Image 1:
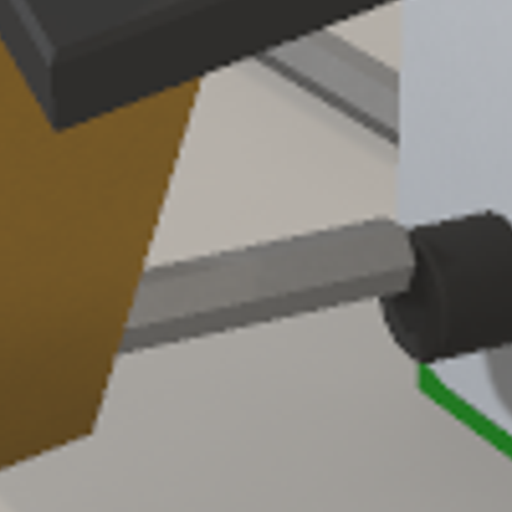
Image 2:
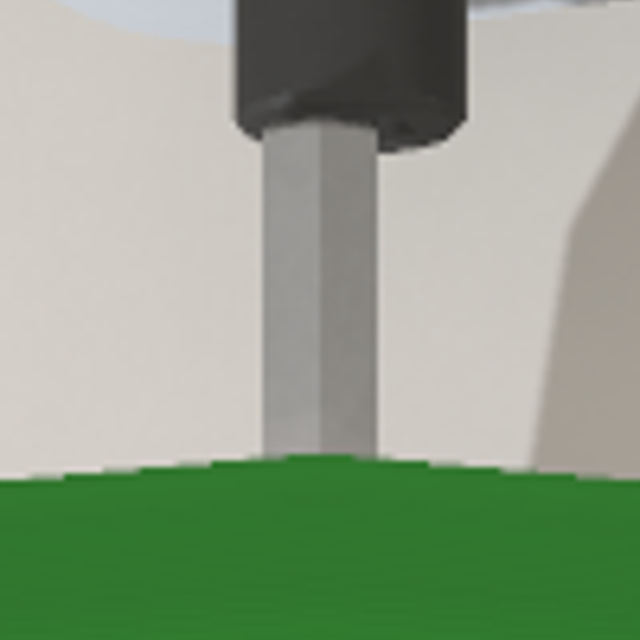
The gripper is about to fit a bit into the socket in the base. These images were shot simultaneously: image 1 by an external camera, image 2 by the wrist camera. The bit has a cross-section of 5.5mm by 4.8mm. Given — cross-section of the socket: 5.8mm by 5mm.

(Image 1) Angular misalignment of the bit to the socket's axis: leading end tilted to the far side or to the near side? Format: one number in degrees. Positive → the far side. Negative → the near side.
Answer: 0

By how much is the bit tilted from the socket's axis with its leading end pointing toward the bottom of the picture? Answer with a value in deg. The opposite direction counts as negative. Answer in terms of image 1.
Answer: 0

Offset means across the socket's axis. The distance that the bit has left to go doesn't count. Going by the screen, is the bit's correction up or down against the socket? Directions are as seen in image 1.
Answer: The correction is down on the screen.

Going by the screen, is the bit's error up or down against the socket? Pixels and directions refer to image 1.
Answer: The error is up on the screen.

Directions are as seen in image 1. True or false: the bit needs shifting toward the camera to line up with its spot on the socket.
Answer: False

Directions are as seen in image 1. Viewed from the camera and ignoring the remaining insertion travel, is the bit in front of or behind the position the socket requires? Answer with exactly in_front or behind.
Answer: in_front
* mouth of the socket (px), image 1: [408, 298]
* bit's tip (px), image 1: [399, 252]
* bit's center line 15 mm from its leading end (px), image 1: [213, 293]
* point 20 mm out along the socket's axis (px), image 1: [161, 353]
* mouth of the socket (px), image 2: [350, 128]
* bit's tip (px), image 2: [320, 132]
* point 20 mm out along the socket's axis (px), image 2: [350, 600]
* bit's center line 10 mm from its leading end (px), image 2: [320, 374]
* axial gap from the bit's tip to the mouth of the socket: 1 mm
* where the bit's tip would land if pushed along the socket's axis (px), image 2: [320, 105]
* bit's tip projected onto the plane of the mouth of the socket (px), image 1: [413, 249]

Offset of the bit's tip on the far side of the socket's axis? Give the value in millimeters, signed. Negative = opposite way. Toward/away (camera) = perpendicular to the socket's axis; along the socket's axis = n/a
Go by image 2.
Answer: -4

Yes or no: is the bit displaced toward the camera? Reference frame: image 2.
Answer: Yes
